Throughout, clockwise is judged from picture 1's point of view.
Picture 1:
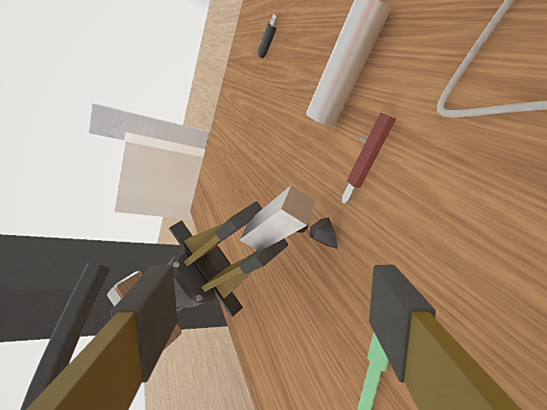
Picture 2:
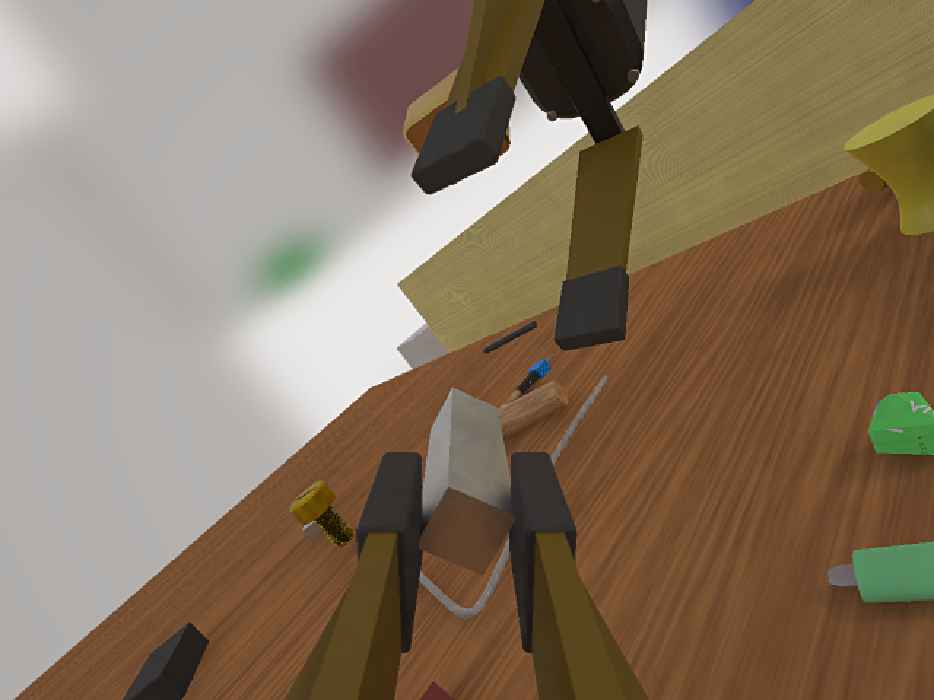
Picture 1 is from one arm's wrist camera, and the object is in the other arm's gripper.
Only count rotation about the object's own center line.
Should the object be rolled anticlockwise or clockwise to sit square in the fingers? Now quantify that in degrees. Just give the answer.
26° clockwise
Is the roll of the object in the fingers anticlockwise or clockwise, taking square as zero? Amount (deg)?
26° anticlockwise
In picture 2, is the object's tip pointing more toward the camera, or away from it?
Away
